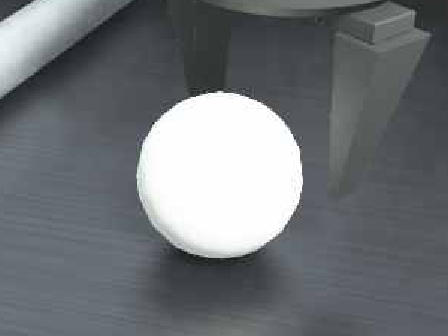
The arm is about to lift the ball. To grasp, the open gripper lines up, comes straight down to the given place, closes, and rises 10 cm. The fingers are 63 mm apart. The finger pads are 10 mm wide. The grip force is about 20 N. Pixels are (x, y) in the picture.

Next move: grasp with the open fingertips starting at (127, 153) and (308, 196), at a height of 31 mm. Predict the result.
It's held firmly, and lifts cleanly.
